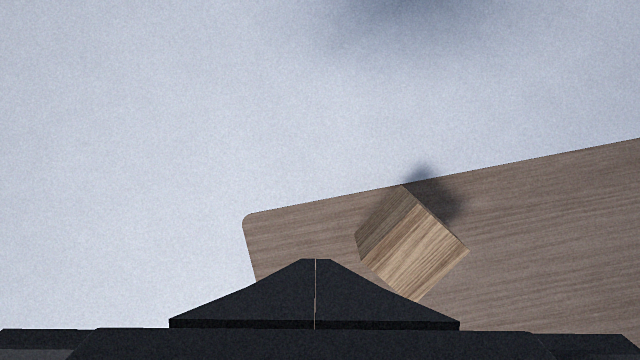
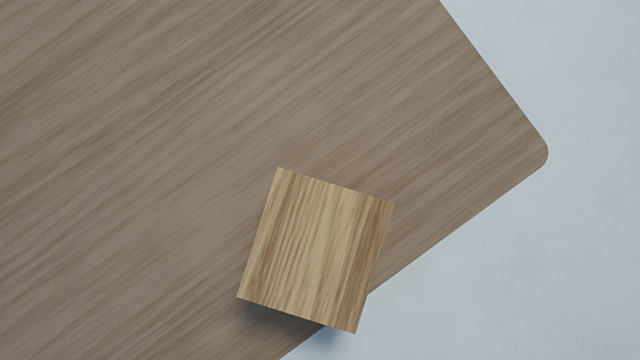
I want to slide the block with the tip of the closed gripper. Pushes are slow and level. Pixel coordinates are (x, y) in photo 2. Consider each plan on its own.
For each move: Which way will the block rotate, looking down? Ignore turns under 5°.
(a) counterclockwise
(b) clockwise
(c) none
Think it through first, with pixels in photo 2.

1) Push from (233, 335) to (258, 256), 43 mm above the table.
Center of mass: (316, 245)
Looking along the push, its line passes 23 mm left of the center of mass.
Pushing on the left turns it clockwise.
Answer: b

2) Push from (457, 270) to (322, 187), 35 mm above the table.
Center of mass: (316, 245)
Looking along the push, its line passes 24 mm right of the center of mass.
Pushing on the right turns it counterclockwise.
Answer: a

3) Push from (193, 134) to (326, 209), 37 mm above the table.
Center of mass: (316, 245)
Looking along the push, its line passes 17 mm left of the center of mass.
Pushing on the left turns it clockwise.
Answer: b

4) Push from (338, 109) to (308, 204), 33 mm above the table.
Center of mass: (316, 245)
Looking along the push, its line passes 9 mm right of the center of mass.
Pushing on the right turns it counterclockwise.
Answer: a

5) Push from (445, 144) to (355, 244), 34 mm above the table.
Center of mass: (316, 245)
Looking along the push, its line passes 13 mm left of the center of mass.
Pushing on the left turns it clockwise.
Answer: b

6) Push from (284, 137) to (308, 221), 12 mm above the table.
Center of mass: (316, 245)
Looking along the push, its line passes 1 mm right of the center of mass.
The fingertip meets that side 33° from head-on, so it slides along it, and the force ends up right of the center of mass.
That turns it counterclockwise.
Answer: a
